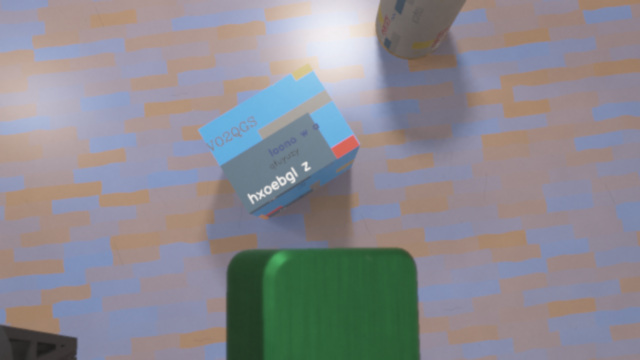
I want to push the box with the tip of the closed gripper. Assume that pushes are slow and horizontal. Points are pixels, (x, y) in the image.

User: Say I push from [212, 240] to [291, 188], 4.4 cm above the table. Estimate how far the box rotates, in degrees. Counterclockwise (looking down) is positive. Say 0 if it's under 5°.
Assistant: 19

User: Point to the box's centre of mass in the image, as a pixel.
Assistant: [284, 150]
